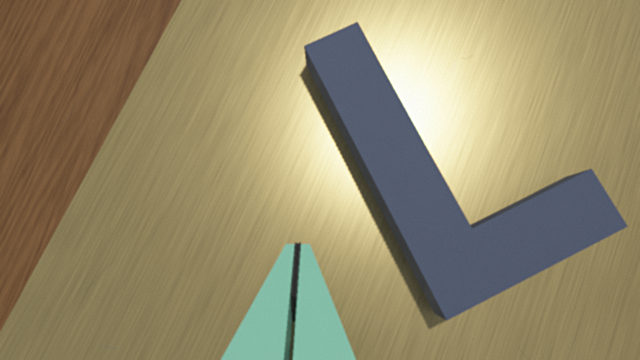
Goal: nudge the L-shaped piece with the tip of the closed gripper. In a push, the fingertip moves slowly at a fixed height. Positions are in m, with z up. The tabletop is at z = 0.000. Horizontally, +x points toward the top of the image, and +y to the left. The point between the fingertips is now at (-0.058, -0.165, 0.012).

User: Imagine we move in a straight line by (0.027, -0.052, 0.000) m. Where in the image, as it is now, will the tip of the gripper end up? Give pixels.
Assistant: (430, 185)

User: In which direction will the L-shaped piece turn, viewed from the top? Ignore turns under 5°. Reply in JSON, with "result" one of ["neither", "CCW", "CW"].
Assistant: {"result": "neither"}

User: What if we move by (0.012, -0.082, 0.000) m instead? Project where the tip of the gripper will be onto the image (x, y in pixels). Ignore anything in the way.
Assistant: (508, 223)

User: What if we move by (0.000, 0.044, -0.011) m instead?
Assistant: (194, 254)

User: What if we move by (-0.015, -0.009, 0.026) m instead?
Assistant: (322, 302)
